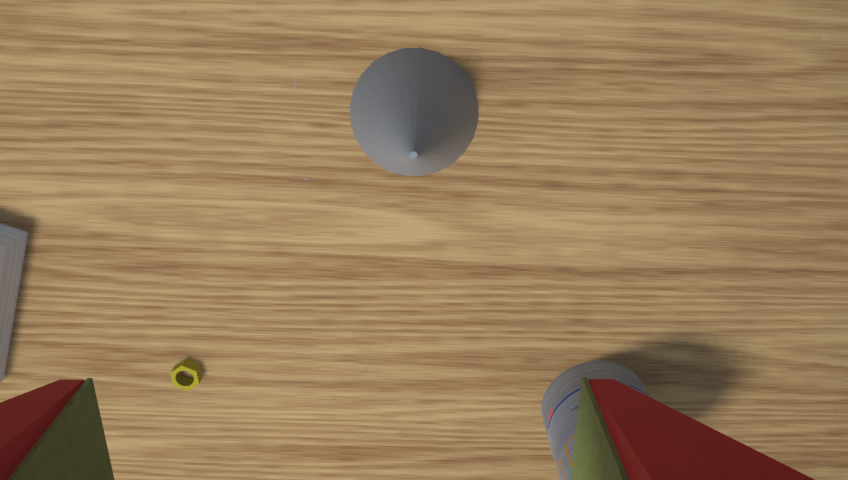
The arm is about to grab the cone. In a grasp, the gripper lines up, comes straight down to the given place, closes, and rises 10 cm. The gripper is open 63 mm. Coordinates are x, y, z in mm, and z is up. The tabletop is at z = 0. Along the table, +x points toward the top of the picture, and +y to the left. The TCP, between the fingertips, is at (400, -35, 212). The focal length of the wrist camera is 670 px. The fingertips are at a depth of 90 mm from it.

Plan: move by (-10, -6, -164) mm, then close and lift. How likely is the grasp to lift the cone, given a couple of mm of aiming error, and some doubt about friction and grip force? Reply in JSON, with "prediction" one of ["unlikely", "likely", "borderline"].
{"prediction": "borderline"}
